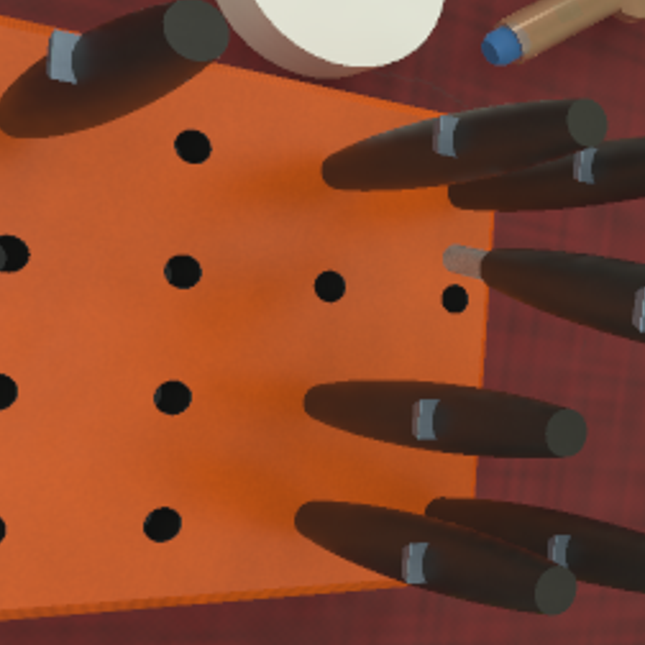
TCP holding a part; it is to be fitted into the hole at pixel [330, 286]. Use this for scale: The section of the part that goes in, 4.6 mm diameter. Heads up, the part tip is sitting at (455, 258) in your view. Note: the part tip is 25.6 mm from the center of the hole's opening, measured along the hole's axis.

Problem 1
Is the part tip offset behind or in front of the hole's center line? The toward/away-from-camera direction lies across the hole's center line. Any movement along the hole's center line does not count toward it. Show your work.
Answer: Tip at (455, 258), hole at (330, 286)
Gap along the axis ≈ 25.6 mm
Pushed straight in, it lands at (382, 263)
Its miss has a component of 54.3 px away from the viewer
Scale that way ≈ 5.63 px/mm
Offset = 54.3 / 5.63 = 9.6 mm
Final answer: Behind
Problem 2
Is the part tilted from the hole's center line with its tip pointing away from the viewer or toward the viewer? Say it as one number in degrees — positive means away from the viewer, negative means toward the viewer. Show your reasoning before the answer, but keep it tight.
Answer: If it were straight, the part would be seen about 29° from end-on
It's seen about 27° from end-on
Its tail end leans 29 - 27 = 2° toward the viewer, so its tip points away from the viewer
Final answer: +2
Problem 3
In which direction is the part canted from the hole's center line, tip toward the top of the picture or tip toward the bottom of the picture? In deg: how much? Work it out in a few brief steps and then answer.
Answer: Tip at (455, 258)
50 mm back along its center line: (630, 300)
If it were straight, that would be at (644, 245)
The difference has a component of 53.2 px toward the bottom of the picture
At about 7.64 px/mm, that's 53.2 / 7.64 = 7.0 mm
Its tail end leans asin(7.0 / 50) = 8° that way, so its tip points toward the top of the picture
Final answer: Up, 8°
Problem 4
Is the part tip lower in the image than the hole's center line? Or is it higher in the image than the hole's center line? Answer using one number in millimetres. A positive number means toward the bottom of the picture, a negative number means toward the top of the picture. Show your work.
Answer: Tip at (455, 258), hole at (330, 286)
Gap along the axis ≈ 25.6 mm
Pushed straight in, it lands at (382, 263)
Its miss has a component of 20.4 px toward the top of the picture
Scale that way ≈ 5.78 px/mm
Offset = 20.4 / 5.78 = 3.5 mm
Final answer: -3.5
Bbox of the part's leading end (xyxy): [441, 244, 468, 272]
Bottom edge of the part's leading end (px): (455, 272)
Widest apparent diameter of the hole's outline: 31 px
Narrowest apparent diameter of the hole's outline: 30 px
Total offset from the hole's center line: 10.3 mm
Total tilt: 8°
